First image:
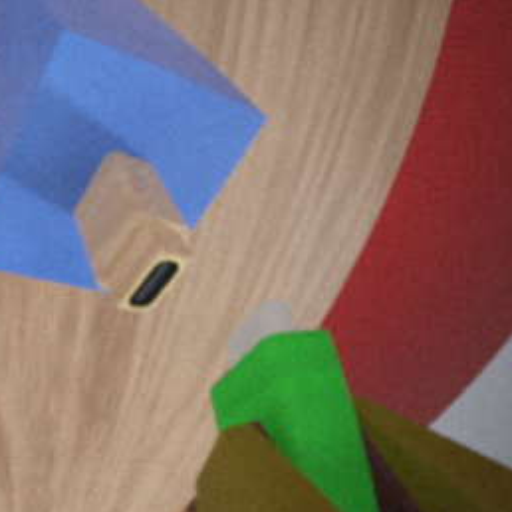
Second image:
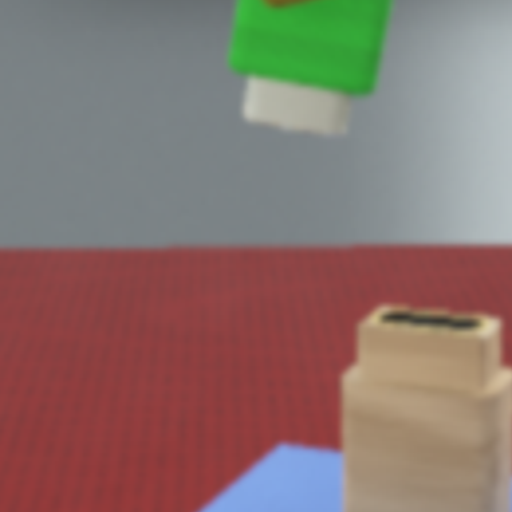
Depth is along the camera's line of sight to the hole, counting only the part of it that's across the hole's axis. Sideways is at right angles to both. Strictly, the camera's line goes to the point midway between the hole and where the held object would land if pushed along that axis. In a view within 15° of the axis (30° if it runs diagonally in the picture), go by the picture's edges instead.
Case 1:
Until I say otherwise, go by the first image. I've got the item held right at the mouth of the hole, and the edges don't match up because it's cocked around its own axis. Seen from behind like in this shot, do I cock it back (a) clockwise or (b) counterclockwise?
a
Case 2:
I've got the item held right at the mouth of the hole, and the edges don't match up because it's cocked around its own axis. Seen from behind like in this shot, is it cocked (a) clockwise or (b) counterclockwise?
b
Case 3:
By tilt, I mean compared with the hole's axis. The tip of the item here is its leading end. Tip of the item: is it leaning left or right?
Right.
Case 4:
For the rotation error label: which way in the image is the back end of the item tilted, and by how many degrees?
Left, 8°
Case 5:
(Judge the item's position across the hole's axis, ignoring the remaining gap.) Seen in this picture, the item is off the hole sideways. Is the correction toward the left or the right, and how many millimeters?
Toward the left, 12.7 mm
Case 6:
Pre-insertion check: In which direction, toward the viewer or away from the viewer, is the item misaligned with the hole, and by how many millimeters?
Toward the viewer, 12.1 mm
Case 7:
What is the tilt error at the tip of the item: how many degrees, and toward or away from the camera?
7° toward the camera
